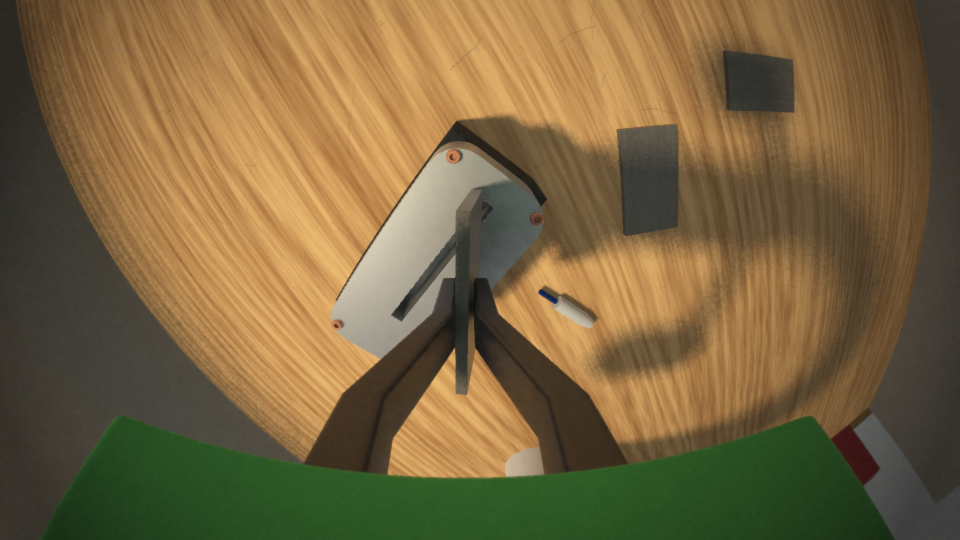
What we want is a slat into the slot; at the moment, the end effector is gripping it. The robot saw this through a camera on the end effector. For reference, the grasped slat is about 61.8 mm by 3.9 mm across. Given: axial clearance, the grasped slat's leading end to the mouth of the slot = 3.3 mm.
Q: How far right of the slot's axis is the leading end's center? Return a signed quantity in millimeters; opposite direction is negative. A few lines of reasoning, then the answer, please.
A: Leading end at (474, 269), slot at (437, 266)
Gap along the axis ≈ 3.3 mm
Pushed straight in, it lands at (474, 265)
Its miss has a component of 36.8 px right
Scale that way ≈ 2.56 px/mm
Offset = 36.8 / 2.56 = 14.4 mm
Answer: 14.4
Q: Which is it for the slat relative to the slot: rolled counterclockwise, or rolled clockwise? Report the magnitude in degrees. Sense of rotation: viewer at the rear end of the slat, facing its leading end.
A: 36 deg counterclockwise
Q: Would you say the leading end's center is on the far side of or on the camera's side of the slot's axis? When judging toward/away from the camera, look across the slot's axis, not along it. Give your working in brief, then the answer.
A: Leading end at (474, 269), slot at (437, 266)
Gap along the axis ≈ 3.3 mm
Pushed straight in, it lands at (474, 265)
Its miss has a component of 3.2 px towards the camera
Scale that way ≈ 2.28 px/mm
Offset = 3.2 / 2.28 = 1.4 mm
Answer: camera's side
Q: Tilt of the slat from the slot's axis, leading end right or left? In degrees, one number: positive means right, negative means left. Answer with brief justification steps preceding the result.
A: Leading end at (474, 269)
30 mm back along its center line: (464, 306)
If it were straight, that would be at (475, 314)
The difference has a component of 12.0 px left
At about 3.24 px/mm, that's 12.0 / 3.24 = 3.7 mm
Its rear end leans asin(3.7 / 30) = 7° that way, so its leading end points right
Answer: 7
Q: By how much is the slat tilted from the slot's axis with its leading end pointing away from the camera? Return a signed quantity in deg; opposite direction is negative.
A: 5
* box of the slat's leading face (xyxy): [468, 189, 482, 338]
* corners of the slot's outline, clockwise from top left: (481, 199), (493, 208), (402, 321), (391, 315)
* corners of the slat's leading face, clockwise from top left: (471, 189), (482, 189), (477, 338), (468, 337)
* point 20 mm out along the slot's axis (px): (433, 292)
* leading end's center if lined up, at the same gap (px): (437, 270)
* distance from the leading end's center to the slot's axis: 14.4 mm
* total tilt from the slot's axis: 9 deg
